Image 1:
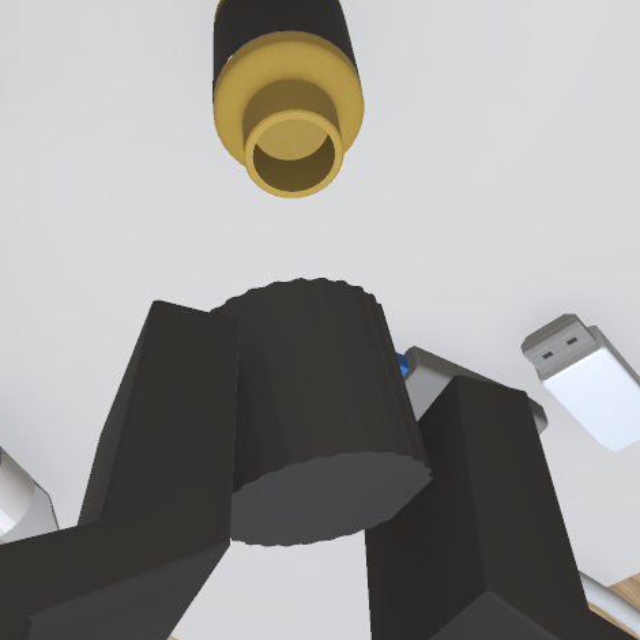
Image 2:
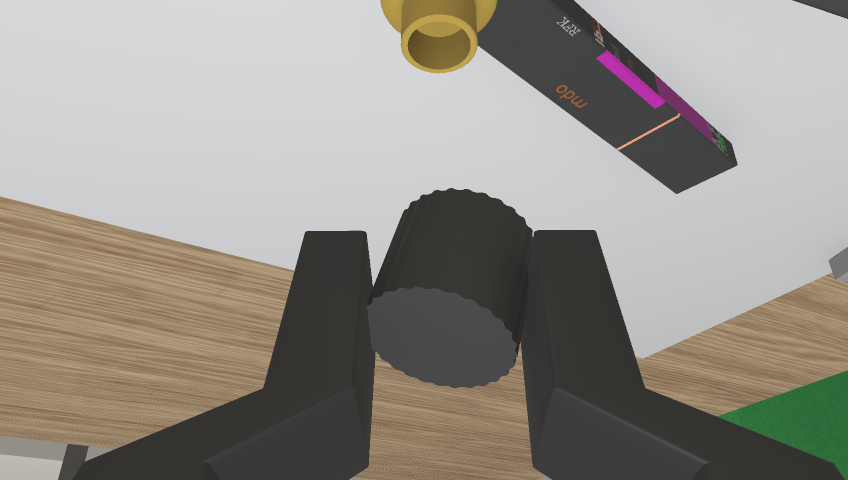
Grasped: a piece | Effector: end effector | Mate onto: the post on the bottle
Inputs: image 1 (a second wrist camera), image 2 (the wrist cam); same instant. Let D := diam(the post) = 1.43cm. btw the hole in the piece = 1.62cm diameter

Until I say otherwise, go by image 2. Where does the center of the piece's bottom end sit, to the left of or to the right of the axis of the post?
right

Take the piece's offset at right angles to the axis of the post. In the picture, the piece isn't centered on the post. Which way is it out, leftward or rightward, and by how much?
Rightward, 4 mm

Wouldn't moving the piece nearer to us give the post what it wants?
Yes

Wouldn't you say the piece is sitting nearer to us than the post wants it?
No

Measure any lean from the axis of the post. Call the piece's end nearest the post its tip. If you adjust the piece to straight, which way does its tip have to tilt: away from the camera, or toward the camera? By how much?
Toward the camera, 13 degrees

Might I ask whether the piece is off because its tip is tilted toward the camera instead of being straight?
No

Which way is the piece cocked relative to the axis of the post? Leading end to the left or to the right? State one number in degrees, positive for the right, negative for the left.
13

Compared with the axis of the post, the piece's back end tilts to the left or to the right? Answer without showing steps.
left
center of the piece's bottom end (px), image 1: (285, 338)
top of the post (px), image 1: (294, 156)
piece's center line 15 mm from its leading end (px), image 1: (314, 462)
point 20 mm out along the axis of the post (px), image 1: (303, 237)
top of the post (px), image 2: (439, 46)
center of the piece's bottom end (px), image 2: (466, 242)
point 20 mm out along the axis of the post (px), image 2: (439, 128)
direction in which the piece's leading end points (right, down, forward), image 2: [0.24, -0.69, 0.68]
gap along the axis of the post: 42 mm
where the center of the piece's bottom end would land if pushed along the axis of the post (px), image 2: (460, 50)
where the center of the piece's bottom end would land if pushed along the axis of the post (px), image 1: (269, 142)
